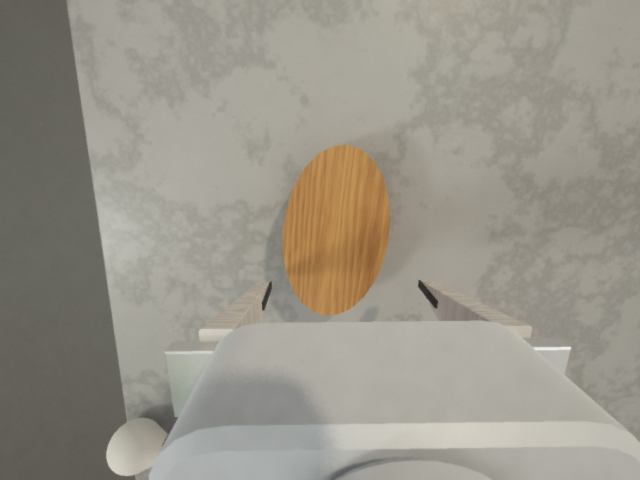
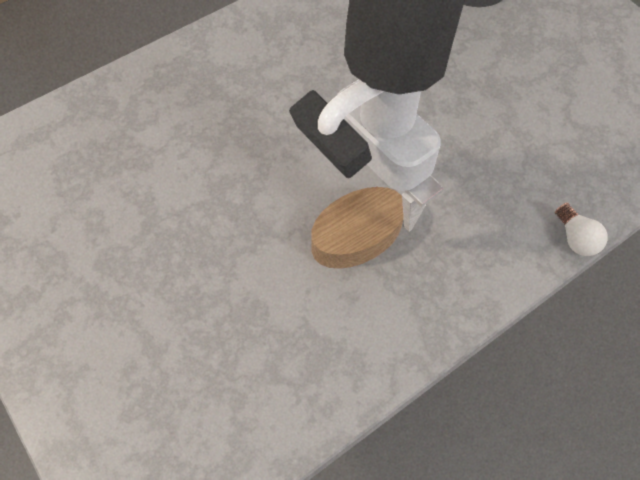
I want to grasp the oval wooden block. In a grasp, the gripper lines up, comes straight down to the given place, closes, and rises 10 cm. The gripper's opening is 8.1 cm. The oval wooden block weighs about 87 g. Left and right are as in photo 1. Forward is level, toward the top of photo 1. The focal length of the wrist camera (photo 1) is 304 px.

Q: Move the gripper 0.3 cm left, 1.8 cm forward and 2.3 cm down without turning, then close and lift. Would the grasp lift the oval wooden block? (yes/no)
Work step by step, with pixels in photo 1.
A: Open fingertips: (271, 242) and (404, 241)
Their height above the table: 1.9 cm
Way in: clear.
The fingers overlap it by 1.1 cm from their tips.
Width at the pads: 5.9 cm
Once gripped, the pads press on it about 5° from head-on.
Weight: about 87 g
Center of mass: (334, 230), 0.6 cm horizontally from the middle of where it's gripped
The pads can hold that.
Answer: yes

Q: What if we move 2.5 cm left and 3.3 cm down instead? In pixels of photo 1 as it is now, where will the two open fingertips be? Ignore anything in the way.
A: (240, 264) and (363, 263)
